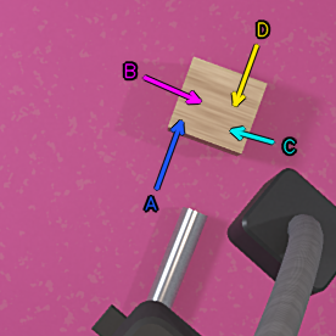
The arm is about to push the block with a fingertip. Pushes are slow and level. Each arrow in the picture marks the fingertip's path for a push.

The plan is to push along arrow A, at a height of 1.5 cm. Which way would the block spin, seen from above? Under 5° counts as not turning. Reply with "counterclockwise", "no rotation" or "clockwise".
clockwise
